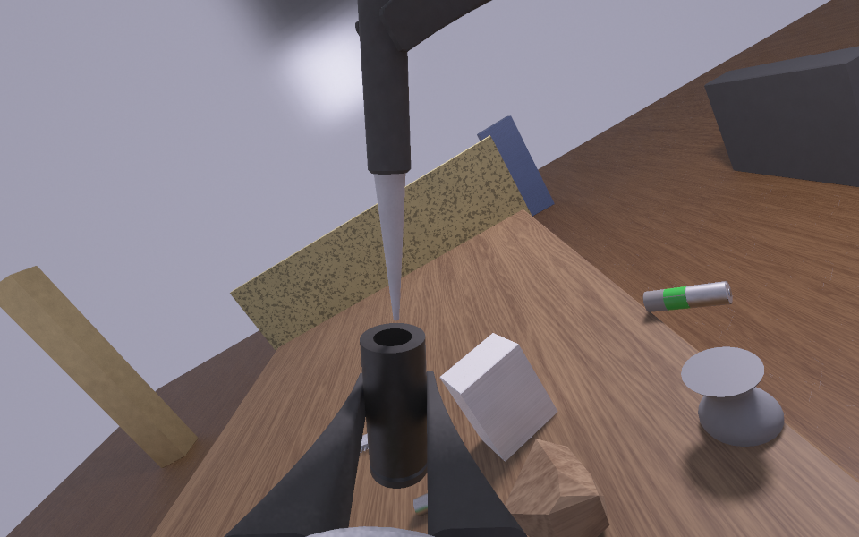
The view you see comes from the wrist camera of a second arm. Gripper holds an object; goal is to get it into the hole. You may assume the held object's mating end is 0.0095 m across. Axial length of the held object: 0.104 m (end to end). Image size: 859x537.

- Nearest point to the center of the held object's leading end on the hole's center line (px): [391, 319]
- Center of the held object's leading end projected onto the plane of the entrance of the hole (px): [397, 336]
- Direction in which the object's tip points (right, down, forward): [0.02, 0.95, 0.31]
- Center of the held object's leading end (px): [396, 319]
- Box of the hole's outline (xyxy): [373, 328, 411, 346]
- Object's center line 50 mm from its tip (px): [389, 164]
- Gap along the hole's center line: 6.3 mm
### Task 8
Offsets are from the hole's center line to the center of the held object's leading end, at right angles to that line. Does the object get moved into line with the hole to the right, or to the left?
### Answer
left
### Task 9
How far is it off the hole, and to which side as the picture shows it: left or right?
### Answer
1.5 mm to the right
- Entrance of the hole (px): [392, 336]
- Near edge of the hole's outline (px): [393, 346]
